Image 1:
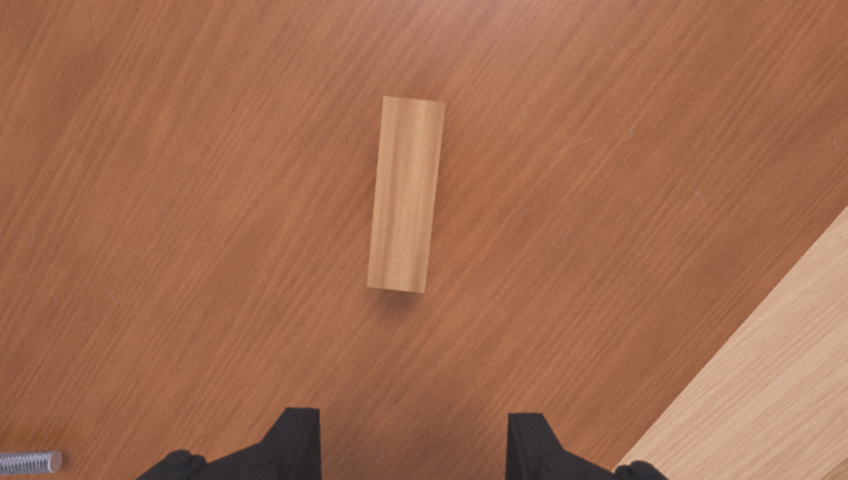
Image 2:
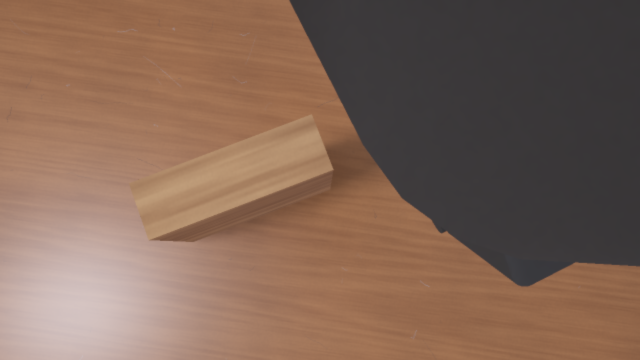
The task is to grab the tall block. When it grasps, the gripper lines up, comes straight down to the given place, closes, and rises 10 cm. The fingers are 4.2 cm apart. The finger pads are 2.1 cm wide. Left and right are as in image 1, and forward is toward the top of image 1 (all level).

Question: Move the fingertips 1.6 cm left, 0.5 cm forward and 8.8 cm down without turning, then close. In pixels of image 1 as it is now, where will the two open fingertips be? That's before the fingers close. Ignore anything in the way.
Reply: (322, 301) and (436, 303)

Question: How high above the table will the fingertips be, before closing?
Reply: 4.4 cm

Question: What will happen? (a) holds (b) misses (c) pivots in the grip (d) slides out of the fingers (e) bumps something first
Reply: d
